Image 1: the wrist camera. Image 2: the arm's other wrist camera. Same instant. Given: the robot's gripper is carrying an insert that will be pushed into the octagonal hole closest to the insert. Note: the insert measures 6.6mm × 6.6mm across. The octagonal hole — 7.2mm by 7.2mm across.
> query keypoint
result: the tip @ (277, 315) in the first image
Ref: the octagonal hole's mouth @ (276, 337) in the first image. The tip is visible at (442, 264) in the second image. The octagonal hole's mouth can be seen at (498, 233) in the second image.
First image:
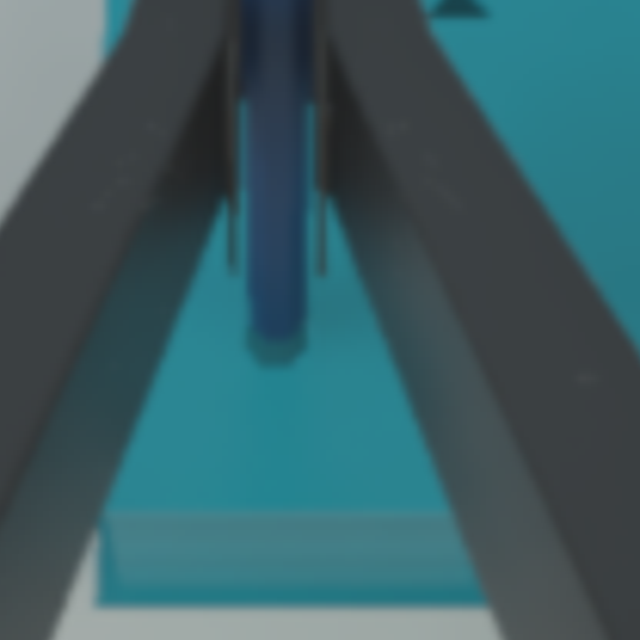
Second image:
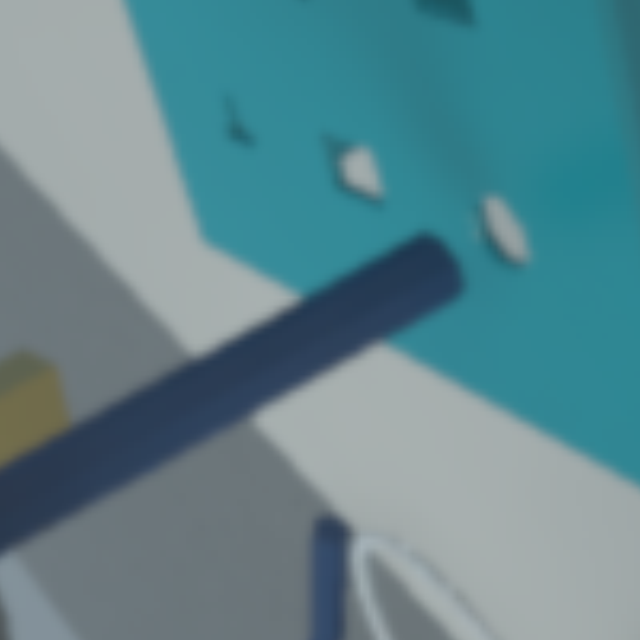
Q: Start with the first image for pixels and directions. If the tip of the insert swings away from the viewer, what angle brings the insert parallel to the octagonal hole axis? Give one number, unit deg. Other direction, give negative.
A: 0
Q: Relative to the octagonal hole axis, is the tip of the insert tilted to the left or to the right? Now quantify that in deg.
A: 0°
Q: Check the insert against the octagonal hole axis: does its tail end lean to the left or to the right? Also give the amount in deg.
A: 0°
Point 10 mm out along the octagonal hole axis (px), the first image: (276, 300)
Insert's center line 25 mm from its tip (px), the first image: (277, 210)
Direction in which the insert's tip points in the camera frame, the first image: [0.00, 0.61, 0.80]
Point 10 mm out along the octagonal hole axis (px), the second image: (407, 284)
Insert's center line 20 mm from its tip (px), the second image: (258, 367)
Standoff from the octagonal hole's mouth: 6.1 mm
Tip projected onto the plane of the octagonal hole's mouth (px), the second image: (497, 233)
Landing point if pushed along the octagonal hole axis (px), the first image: (277, 337)
